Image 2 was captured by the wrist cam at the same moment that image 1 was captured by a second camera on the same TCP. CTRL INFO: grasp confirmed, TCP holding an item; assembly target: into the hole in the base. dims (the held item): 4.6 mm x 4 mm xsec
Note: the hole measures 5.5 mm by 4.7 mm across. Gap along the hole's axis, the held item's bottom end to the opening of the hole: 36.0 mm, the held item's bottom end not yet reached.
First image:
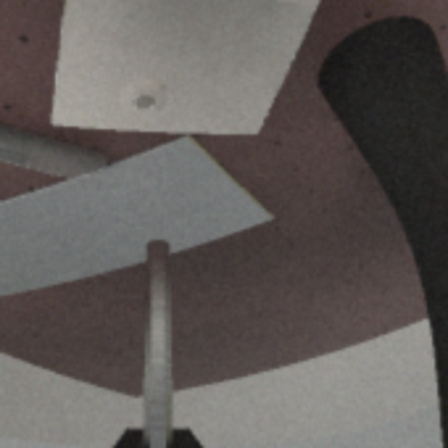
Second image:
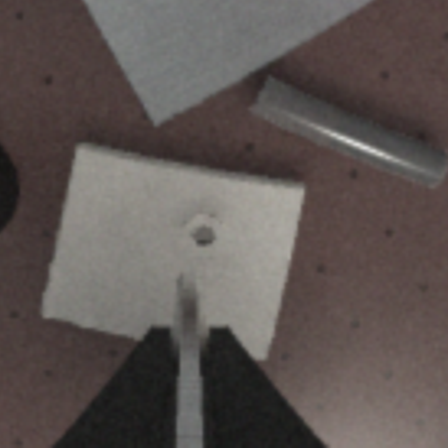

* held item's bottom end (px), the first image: (158, 242)
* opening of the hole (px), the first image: (144, 102)
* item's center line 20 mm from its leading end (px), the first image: (158, 340)
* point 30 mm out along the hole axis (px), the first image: (155, 216)
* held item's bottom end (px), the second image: (189, 279)
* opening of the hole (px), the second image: (203, 236)
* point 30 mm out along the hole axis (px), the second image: (192, 269)
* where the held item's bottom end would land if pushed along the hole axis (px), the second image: (203, 237)
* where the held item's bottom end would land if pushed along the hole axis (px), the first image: (144, 101)

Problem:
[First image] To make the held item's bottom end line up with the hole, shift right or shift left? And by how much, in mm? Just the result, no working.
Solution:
0 mm

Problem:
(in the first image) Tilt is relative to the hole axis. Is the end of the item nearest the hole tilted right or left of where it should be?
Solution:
right

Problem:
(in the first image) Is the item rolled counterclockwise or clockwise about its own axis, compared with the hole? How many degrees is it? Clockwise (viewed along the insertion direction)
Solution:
Unclear from this view: probably between 26° clockwise and 16° counterclockwise. A closer look or another angle would help.
